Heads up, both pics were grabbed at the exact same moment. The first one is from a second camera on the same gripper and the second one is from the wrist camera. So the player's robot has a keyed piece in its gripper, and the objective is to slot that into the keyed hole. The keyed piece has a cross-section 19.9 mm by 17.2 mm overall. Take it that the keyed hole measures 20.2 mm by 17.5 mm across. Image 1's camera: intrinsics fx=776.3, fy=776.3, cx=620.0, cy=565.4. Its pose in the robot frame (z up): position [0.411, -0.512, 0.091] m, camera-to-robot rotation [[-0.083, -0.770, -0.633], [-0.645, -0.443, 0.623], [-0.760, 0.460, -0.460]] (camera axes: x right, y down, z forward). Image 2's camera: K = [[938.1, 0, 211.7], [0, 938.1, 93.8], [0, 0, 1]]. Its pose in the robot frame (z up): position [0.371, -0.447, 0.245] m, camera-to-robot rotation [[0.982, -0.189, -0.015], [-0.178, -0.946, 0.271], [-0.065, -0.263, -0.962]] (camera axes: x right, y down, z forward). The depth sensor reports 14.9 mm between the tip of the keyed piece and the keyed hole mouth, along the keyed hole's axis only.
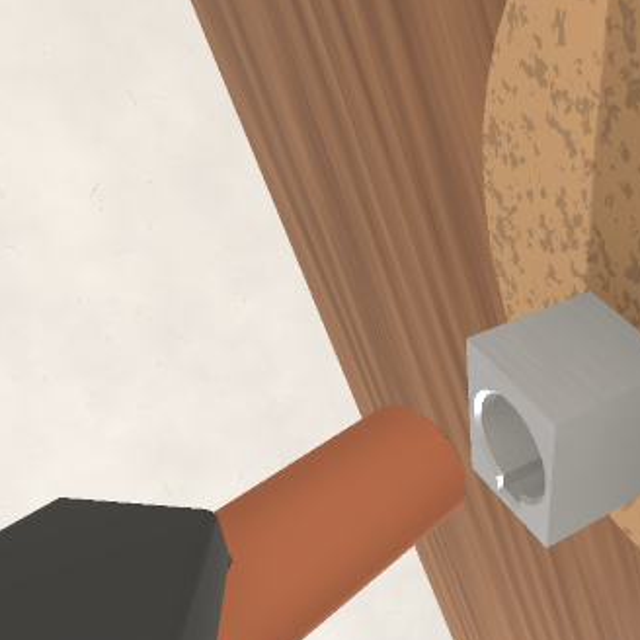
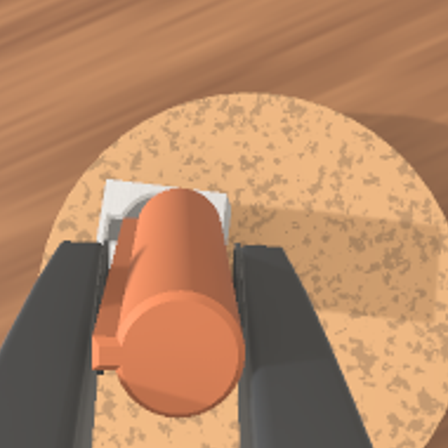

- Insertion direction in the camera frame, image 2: [0.07, 0.26, 0.96]
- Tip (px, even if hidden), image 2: [179, 228]
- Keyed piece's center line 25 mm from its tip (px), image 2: [179, 262]
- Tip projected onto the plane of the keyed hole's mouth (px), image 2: [186, 237]
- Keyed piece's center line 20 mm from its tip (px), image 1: [313, 536]
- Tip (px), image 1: [419, 459]
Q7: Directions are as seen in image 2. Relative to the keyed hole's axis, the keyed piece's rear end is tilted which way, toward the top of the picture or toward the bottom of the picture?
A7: Down
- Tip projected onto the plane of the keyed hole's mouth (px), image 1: [507, 419]
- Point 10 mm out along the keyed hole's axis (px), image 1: [452, 475]
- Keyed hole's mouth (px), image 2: [159, 234]
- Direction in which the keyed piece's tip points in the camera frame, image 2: [-0.03, -0.10, 0.99]
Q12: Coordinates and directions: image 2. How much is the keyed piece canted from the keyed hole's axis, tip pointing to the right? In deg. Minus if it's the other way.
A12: -5
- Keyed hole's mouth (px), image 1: [508, 448]
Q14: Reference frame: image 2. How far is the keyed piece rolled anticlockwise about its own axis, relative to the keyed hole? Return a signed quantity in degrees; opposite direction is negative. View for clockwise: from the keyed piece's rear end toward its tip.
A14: 5
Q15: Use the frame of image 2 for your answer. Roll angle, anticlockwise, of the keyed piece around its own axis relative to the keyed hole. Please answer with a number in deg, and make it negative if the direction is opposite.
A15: 5
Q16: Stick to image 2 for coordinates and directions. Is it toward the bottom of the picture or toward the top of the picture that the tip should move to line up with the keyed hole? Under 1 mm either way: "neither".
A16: neither
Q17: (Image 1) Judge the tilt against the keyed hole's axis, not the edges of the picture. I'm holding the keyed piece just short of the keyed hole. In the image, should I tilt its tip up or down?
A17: Down
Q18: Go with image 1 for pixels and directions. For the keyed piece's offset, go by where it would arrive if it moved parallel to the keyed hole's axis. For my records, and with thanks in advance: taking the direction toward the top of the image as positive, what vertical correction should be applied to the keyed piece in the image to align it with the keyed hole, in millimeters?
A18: -4 mm
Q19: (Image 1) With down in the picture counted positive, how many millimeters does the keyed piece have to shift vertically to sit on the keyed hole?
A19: 4 mm
